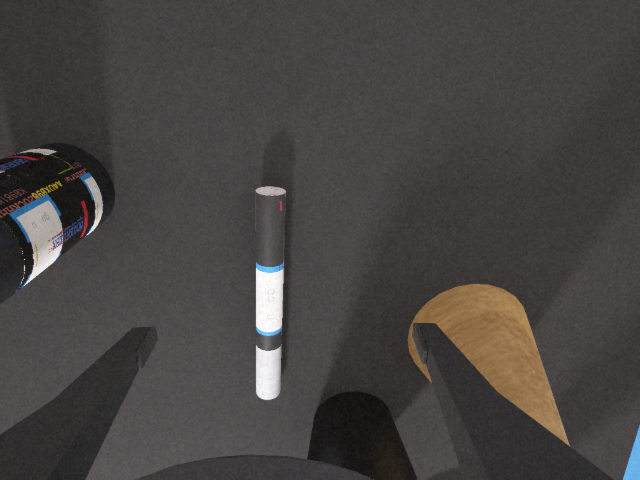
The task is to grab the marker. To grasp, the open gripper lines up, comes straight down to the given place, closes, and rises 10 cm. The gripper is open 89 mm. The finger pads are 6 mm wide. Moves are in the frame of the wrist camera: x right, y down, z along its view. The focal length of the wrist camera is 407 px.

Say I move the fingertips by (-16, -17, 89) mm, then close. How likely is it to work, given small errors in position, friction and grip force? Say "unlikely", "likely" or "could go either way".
could go either way

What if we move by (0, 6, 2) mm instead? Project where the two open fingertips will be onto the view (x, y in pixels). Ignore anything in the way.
(159, 349) and (411, 345)

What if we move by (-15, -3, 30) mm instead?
(149, 308) and (360, 305)

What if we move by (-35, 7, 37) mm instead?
(110, 329) and (313, 326)

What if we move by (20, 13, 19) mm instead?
(227, 355) and (452, 351)

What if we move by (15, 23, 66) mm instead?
(237, 348) and (411, 345)

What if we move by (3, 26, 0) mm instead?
(167, 407) and (422, 403)

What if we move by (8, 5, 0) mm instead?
(180, 348) and (435, 344)
